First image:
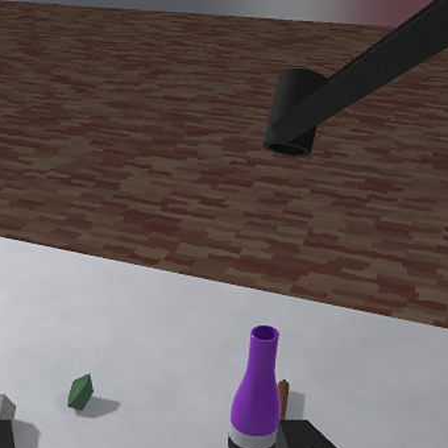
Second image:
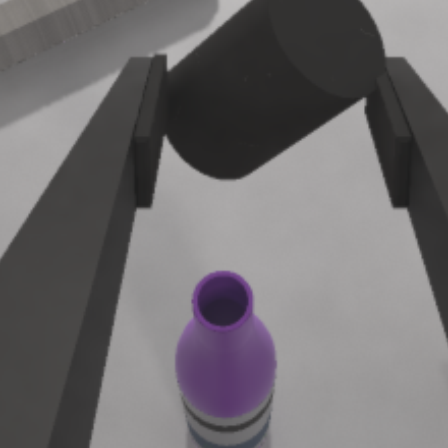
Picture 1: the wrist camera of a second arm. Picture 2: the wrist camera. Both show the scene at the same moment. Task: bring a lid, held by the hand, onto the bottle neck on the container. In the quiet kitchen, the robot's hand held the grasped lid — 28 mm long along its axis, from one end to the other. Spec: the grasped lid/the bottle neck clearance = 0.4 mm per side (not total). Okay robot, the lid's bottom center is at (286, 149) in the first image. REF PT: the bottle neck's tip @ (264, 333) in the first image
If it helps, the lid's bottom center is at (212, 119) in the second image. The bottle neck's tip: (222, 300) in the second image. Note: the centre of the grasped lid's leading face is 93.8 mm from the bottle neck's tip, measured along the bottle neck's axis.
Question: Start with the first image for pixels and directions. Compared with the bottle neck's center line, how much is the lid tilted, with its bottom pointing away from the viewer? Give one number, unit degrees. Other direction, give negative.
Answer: -34

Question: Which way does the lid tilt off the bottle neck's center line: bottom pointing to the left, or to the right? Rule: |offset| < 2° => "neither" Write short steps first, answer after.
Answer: Bottom at (286, 149)
20 mm back along its center line: (298, 99)
If it were straight, that would be at (292, 98)
The difference has a component of 6.1 px to the right
At about 2.54 px/mm, that's 6.1 / 2.54 = 2.4 mm
Its upper end leans asin(2.4 / 20) = 7° that way, so its bottom points to the left
So: Left

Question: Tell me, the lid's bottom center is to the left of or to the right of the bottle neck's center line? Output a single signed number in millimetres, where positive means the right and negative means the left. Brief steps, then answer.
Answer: Bottom at (286, 149), bottle neck at (264, 333)
Gap along the axis ≈ 93.8 mm
Pushed straight on, it lands at (265, 333)
Its miss has a component of 0.2 px to the right
Scale that way ≈ 1.99 px/mm
Offset = 0.2 / 1.99 = 0.1 mm
So: 0.1
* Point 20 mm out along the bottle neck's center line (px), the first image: (268, 299)
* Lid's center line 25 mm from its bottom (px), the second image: (313, 42)
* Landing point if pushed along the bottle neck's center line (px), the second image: (222, 301)
